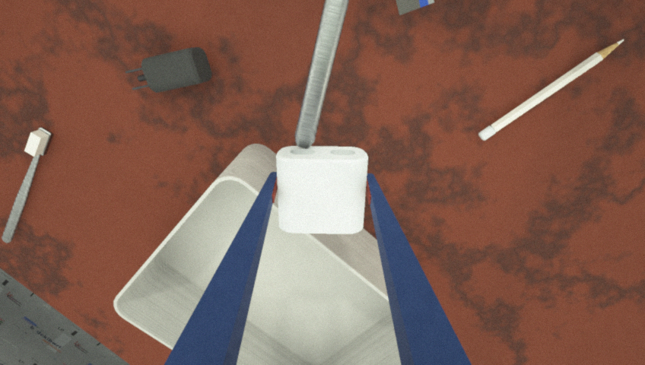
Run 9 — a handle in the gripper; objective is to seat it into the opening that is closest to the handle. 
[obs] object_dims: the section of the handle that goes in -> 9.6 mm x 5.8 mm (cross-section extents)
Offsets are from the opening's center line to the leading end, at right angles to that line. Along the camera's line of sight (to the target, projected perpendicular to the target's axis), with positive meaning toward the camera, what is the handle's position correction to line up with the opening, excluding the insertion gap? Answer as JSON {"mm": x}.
{"mm": 4.8}

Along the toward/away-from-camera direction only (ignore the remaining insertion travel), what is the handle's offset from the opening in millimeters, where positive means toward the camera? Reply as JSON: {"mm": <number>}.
{"mm": -4.8}

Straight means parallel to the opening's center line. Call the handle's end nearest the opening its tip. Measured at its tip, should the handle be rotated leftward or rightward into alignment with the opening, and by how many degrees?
Rightward, 13°
